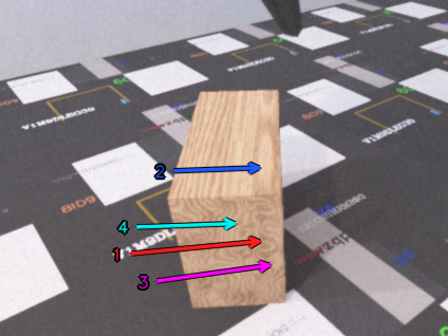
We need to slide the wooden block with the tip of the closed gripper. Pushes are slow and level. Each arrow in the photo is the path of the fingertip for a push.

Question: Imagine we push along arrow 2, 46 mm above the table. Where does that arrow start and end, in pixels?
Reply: From (174, 170) to (258, 167)

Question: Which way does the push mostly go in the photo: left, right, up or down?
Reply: right

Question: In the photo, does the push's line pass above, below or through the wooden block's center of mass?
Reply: Above it

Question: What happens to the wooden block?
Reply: It slides, and turns clockwise by about 20° (seen from above).
